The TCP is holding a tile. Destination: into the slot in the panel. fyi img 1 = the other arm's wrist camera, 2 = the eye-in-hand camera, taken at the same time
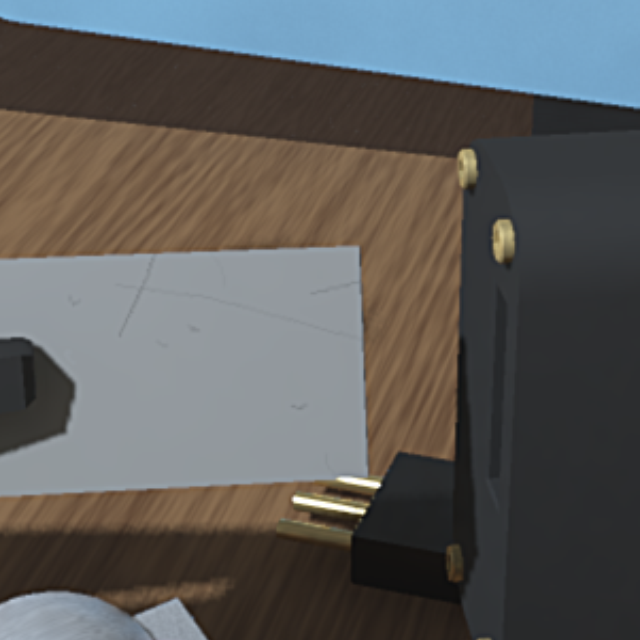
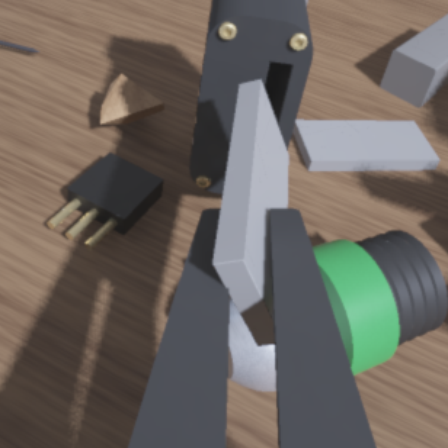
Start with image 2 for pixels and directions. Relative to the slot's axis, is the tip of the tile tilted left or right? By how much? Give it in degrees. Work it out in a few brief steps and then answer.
Tip at (265, 120)
50 mm back along its center line: (254, 261)
If it were straight, that would be at (268, 263)
The difference has a component of 14.3 px left
At about 4.68 px/mm, that's 14.3 / 4.68 = 3.1 mm
Its tail end leans asin(3.1 / 50) = 4° that way, so its tip points right
=> Right, 4°

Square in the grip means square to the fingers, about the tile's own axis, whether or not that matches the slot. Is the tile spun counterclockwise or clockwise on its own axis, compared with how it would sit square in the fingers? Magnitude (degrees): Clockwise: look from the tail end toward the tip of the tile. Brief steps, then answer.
Across its tip, its midline runs from (254, 122) to (275, 118)
Square in the fingers, that would run from (254, 120) to (275, 121)
So it's rolled about 18° counterclockwise
=> Counterclockwise, 18°

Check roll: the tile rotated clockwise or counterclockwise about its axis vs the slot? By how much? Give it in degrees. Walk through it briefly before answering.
Across its tip, its midline runs from (254, 122) to (275, 118)
Matched to the slot, that would run from (254, 118) to (275, 122)
So it's rolled about 27° counterclockwise
=> Counterclockwise, 27°

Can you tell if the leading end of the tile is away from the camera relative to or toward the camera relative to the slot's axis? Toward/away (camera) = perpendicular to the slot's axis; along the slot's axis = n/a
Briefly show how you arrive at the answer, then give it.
Image 2: tip at (265, 120), slot at (272, 102)
Image 1: tip at (362, 360), slot at (496, 396)
Let g be the gap along the axis, d the offset away from image 2's camera, and s the offset to the right in image 2
s ≈ -2.3 mm
In image 2 it looks 5.2 mm out along the axis: 0.59 g + 0.81 d + 0.01 s = 5.2
In image 1 it looks 15.8 mm out along the axis: 0.98 g + 0.07 d - 0.19 s = 15.8
Solving: g = 16.1 mm, d = -5.2 mm
=> Toward

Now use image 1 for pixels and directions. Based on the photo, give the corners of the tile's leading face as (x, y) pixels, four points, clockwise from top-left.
(356, 246), (360, 246), (369, 477), (365, 472)

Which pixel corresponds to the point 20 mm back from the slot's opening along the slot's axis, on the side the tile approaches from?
(334, 408)

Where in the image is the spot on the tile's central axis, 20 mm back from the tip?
(198, 367)

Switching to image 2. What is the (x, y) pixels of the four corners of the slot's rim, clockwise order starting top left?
(269, 62), (292, 65), (274, 138), (253, 135)

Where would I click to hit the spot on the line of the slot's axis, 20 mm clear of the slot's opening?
(274, 142)

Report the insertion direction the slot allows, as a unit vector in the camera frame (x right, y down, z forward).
[0.02, -0.60, 0.80]

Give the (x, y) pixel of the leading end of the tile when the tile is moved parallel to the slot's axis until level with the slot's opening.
(264, 88)

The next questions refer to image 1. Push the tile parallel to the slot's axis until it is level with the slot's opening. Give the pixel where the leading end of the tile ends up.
(491, 350)
